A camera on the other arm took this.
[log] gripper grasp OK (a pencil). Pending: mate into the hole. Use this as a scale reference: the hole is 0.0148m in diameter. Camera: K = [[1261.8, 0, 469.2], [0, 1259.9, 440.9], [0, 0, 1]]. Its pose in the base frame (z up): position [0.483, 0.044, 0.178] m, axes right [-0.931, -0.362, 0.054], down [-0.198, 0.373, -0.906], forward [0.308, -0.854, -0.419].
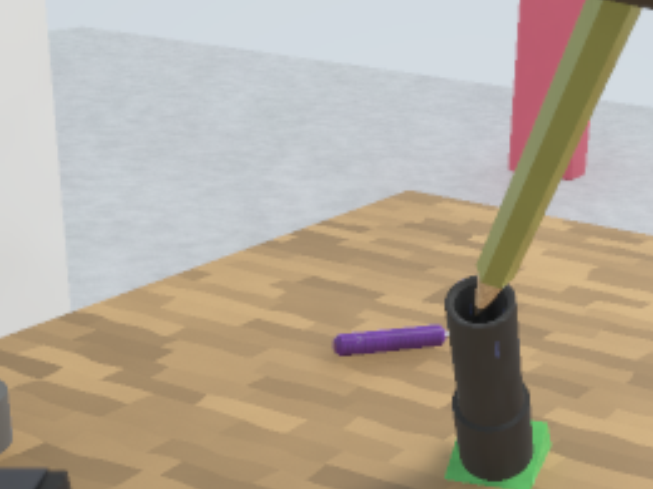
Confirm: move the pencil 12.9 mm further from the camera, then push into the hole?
Not yet. Tilt the pencil's back end 15° to the left and 14° further from the camera, pivoting on its leading end. Then make that move, and guide it straight in.
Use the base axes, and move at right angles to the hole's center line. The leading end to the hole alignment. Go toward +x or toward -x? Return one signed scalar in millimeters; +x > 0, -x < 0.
4.1
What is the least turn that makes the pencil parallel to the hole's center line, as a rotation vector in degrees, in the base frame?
[6, 17, -10]
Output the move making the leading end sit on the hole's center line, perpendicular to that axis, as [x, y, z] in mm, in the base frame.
[4.1, -10.5, 6.5]
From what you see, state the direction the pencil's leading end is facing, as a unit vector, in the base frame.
[0.39, -0.55, -0.74]
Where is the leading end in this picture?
(476, 313)
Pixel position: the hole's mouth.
(480, 300)
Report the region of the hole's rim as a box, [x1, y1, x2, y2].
[453, 280, 507, 321]
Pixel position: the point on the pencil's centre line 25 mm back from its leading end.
(498, 264)
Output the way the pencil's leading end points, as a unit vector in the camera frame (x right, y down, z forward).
[-0.21, 0.39, 0.90]
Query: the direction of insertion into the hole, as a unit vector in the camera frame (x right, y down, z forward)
[0.08, 0.58, 0.81]
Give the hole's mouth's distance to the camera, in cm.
34.6 cm
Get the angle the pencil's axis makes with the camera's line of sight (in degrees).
31°
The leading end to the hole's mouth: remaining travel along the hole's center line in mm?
9.6 mm
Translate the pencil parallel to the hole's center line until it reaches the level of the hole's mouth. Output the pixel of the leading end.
(479, 337)
